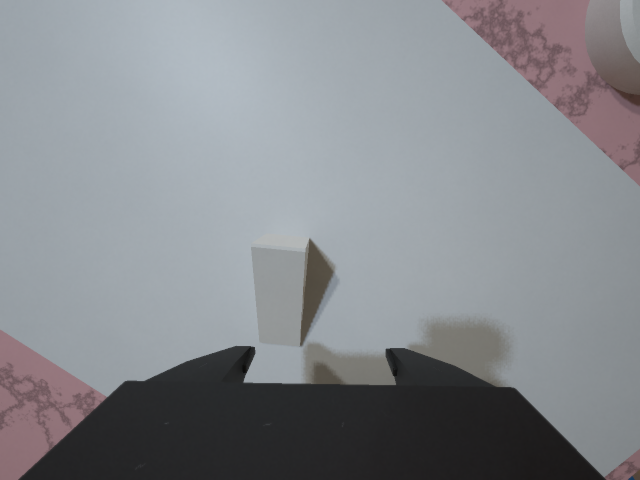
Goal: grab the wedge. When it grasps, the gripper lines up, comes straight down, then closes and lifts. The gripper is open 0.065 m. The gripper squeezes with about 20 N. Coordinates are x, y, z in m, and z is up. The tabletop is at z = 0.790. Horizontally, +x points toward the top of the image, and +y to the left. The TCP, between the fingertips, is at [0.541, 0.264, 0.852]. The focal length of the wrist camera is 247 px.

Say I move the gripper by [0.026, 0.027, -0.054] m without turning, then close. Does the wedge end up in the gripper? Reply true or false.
true
